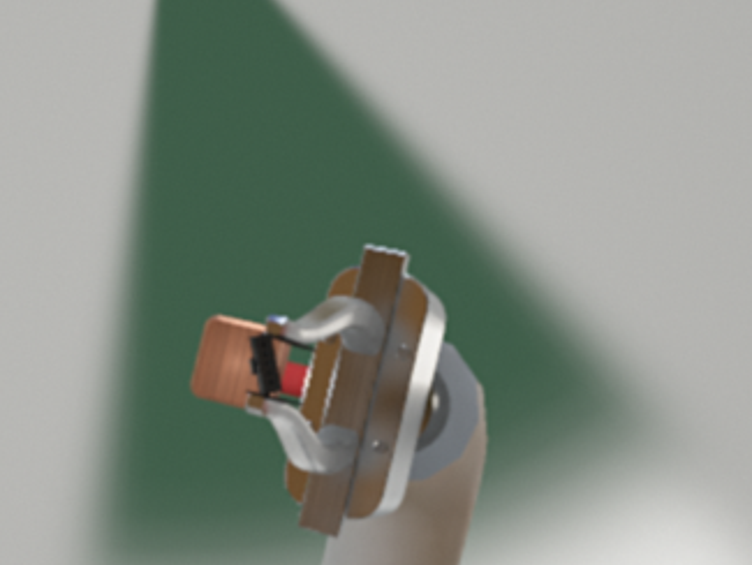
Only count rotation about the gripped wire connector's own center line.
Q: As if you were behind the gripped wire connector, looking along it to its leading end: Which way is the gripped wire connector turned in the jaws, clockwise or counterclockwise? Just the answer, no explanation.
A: Clockwise

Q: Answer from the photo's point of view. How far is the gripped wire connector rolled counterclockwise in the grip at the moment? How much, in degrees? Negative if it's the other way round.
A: 25

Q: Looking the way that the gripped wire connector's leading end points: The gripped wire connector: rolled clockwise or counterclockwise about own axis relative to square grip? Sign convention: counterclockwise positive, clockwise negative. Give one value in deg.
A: -25

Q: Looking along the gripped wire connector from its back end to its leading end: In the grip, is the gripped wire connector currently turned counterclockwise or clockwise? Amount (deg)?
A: Clockwise, 25 degrees
